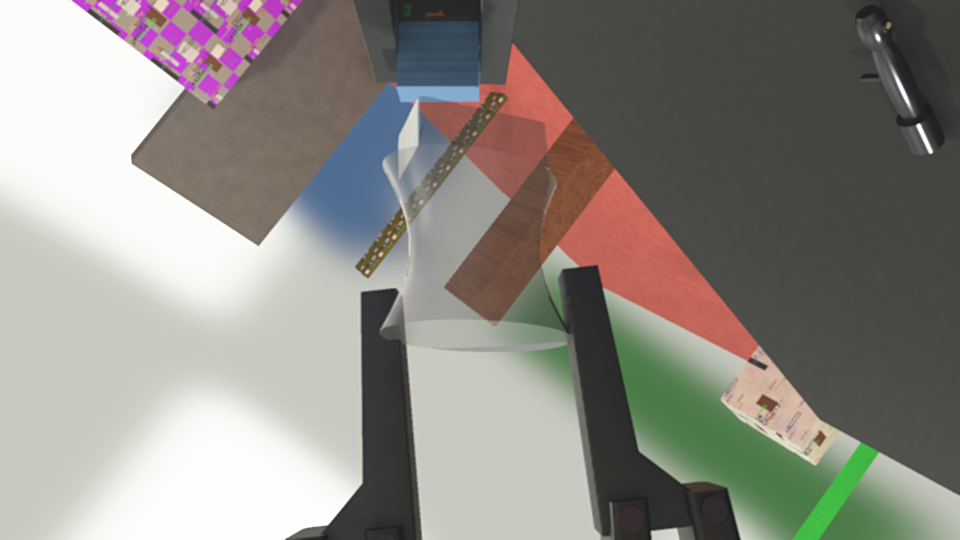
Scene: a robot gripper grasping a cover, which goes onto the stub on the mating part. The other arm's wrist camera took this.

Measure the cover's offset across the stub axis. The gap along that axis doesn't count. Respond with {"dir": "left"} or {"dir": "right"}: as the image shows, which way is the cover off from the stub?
{"dir": "right"}
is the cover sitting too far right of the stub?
yes
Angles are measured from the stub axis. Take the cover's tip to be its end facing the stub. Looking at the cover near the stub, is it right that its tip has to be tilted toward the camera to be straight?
Yes
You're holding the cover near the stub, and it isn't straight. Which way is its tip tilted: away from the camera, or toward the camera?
away
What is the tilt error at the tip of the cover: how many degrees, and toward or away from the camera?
9° away from the camera
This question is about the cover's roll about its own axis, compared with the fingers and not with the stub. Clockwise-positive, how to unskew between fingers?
-25°
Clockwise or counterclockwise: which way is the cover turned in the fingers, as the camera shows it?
clockwise
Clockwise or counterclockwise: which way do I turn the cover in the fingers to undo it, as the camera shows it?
counterclockwise
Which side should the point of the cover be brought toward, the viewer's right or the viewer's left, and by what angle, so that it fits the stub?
The viewer's right, 2°
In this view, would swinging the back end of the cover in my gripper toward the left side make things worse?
No
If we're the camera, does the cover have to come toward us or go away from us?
away from us
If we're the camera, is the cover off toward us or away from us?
toward us
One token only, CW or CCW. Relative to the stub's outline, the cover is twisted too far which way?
CW
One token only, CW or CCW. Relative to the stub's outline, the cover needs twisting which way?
CCW
